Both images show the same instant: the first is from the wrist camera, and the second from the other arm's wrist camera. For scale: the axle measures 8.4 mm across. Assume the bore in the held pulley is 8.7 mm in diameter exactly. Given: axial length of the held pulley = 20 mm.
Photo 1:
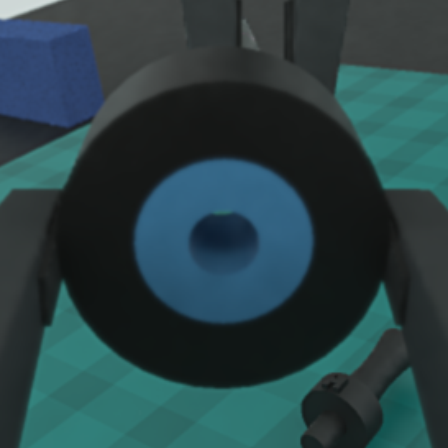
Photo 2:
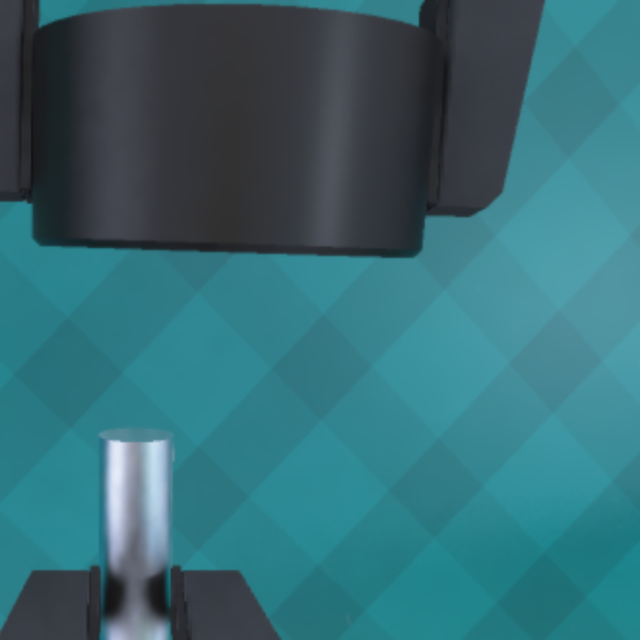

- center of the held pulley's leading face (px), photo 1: [221, 186]
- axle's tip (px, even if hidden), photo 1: [272, 160]
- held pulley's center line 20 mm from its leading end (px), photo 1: [223, 243]
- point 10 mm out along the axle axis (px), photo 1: [278, 179]
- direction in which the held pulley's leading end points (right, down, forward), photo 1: [-0.02, -0.32, 0.95]
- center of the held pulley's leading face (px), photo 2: [224, 251]
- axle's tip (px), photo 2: [136, 434]
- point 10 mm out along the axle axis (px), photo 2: [136, 345]
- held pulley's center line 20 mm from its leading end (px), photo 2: [234, 48]
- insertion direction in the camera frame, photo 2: [0.00, 0.96, 0.28]
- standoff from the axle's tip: 20.2 mm
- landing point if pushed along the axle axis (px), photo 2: [219, 439]
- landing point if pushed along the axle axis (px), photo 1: [216, 146]
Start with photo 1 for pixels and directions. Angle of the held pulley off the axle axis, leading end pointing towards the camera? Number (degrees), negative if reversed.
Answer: 1.3
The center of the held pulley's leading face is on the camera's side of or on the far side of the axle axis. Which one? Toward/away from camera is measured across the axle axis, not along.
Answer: camera's side
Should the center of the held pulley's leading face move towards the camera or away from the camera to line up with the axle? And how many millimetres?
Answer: away, 4.5 mm
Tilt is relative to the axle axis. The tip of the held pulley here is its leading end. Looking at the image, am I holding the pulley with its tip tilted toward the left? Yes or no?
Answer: No
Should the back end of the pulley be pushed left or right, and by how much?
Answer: Right, 2.0°
